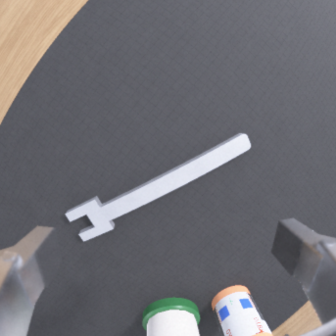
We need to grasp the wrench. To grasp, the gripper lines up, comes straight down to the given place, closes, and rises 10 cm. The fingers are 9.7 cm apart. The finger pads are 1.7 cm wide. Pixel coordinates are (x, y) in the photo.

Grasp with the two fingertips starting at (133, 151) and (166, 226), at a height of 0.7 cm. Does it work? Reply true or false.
true
